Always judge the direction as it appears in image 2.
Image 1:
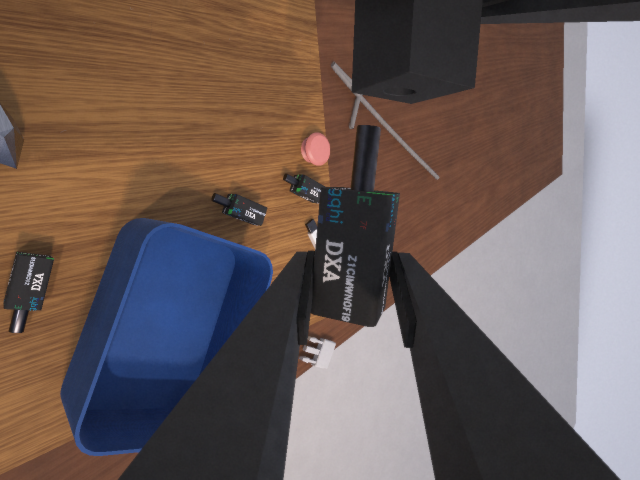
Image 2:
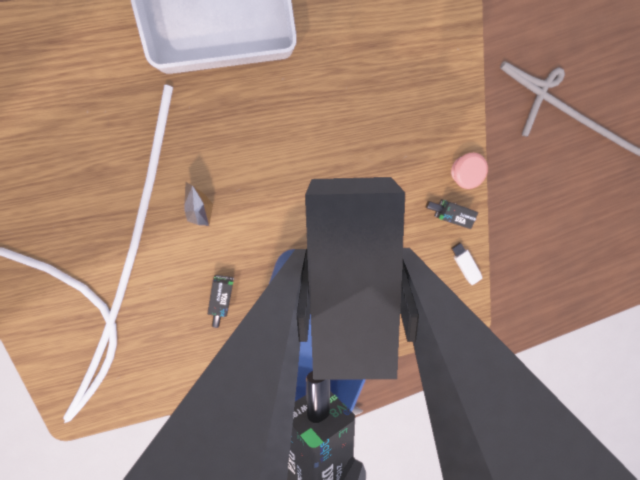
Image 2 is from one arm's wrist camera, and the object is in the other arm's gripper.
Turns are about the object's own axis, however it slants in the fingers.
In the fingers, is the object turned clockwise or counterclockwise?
clockwise
